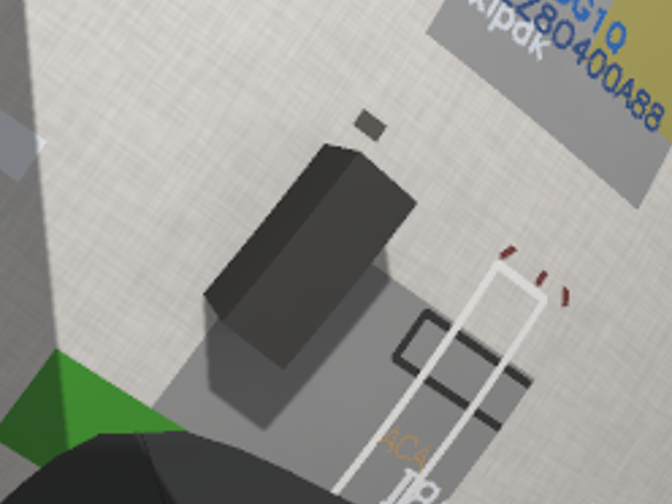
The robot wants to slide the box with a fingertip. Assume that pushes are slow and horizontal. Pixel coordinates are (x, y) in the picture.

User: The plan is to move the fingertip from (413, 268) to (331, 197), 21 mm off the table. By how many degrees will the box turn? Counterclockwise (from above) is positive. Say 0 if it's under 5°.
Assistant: 44
